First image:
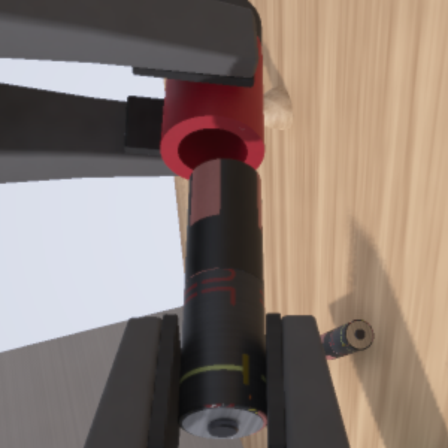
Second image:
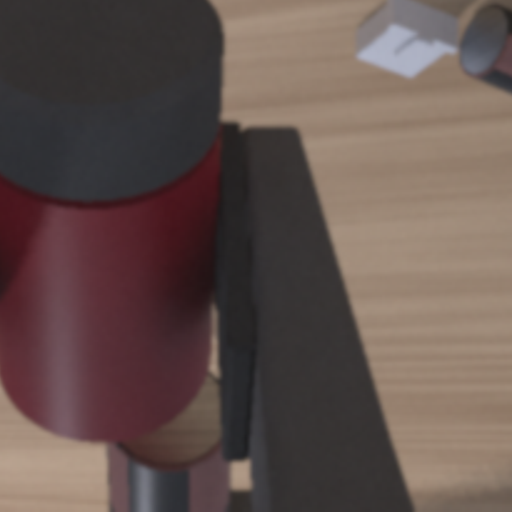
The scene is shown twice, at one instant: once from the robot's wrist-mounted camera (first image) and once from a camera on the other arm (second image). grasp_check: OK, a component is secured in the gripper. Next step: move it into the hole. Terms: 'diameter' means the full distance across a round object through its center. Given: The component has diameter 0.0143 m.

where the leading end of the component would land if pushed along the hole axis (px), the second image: (170, 332)
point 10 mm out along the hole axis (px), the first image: (211, 188)
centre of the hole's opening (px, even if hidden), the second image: (103, 345)
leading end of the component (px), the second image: (169, 410)
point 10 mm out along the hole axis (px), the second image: (105, 405)
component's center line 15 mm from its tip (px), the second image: (169, 489)
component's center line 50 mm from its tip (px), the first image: (222, 424)
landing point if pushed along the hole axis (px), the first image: (226, 131)
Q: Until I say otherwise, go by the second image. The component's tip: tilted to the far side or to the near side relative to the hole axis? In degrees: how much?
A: 0°
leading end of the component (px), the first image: (225, 181)
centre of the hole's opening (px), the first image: (212, 152)
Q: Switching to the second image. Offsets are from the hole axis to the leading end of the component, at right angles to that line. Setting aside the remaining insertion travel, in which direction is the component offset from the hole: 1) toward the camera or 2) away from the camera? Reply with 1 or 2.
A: 2
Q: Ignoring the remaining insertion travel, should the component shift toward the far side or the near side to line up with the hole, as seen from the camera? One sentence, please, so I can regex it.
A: It should shift toward the near side.
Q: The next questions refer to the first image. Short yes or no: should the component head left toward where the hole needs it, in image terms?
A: Yes
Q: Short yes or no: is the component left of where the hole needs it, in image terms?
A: No
